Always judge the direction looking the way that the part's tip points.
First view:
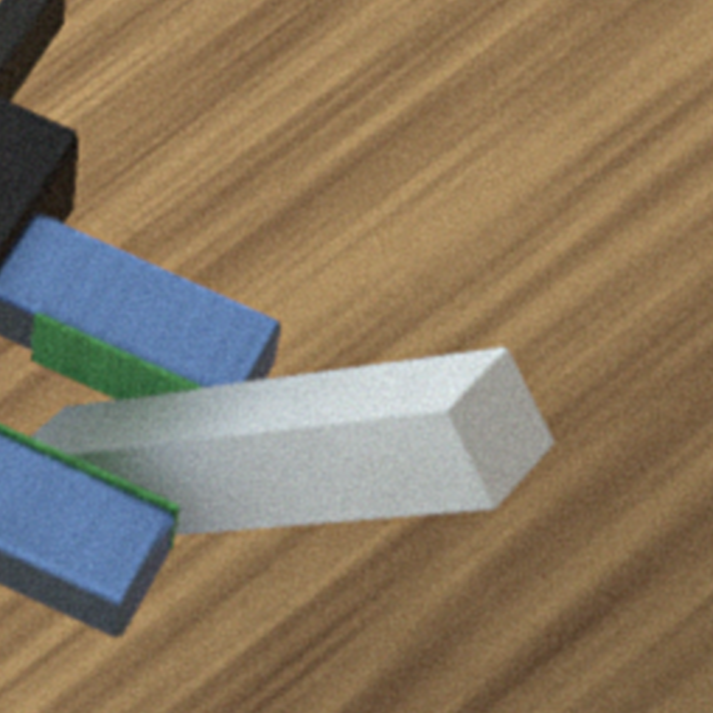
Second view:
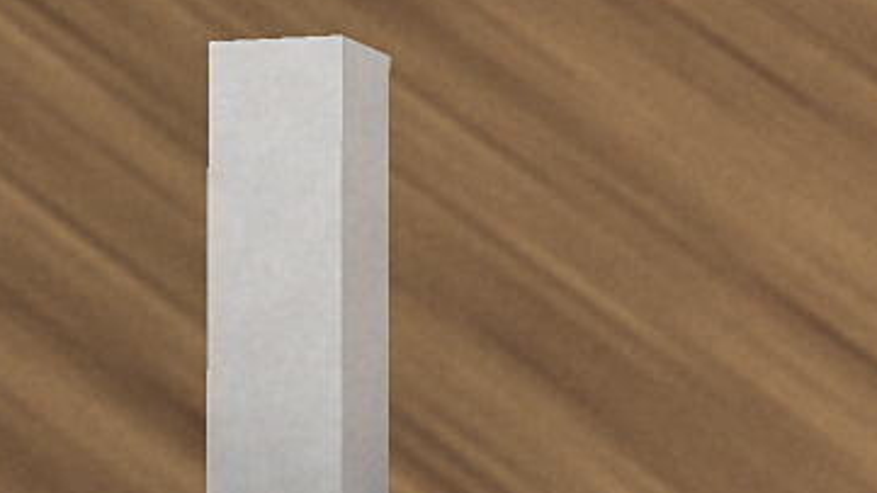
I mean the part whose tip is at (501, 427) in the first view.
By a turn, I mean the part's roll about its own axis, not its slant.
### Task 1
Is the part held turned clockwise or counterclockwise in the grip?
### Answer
counterclockwise

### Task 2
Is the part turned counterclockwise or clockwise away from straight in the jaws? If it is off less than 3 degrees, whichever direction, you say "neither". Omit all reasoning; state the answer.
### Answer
counterclockwise
